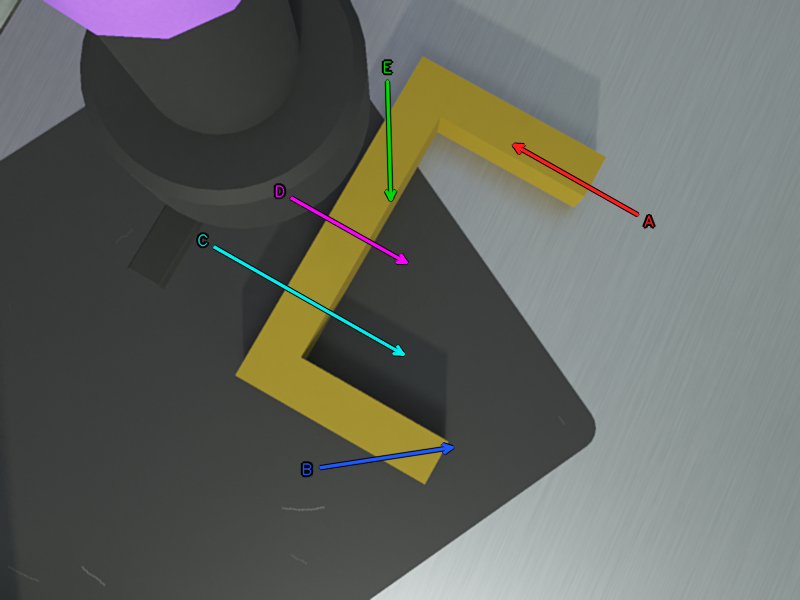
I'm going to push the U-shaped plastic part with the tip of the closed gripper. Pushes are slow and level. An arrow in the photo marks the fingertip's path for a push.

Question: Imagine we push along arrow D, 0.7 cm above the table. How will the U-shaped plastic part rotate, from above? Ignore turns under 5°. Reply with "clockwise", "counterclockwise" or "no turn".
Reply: no turn
